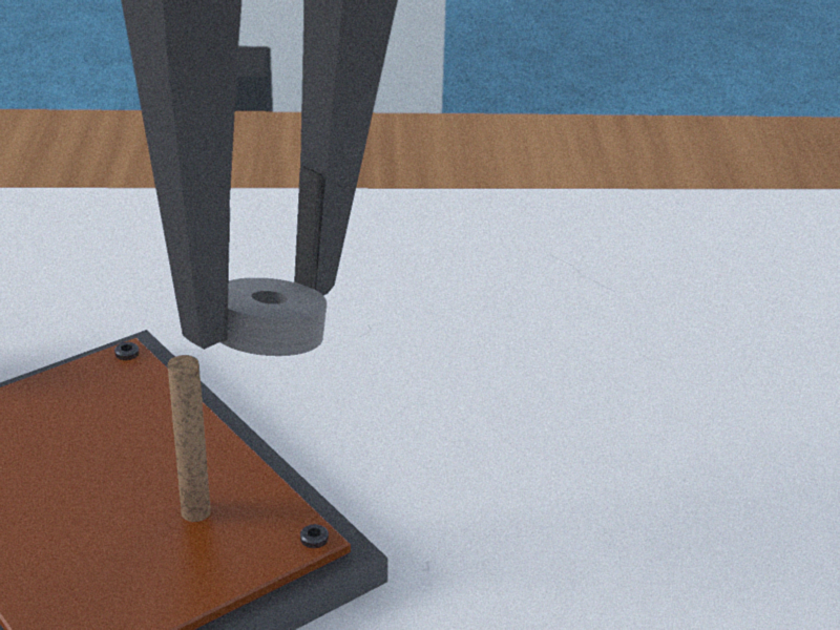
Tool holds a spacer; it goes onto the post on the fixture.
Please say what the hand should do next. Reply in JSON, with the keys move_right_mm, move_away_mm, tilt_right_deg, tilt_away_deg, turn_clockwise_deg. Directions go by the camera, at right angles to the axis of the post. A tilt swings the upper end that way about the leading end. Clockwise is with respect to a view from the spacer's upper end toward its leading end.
{"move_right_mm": -17.0, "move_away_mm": -4.2, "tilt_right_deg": -8, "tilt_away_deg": -12, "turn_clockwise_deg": 0}
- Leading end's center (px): [266, 334]
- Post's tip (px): [183, 363]
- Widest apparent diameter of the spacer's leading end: 114 px
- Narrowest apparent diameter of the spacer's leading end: 42 px
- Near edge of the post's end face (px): [183, 372]
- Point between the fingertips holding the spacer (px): [261, 316]
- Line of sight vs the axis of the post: 54.9°
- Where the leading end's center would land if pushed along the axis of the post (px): [266, 346]
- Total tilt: 14.3°
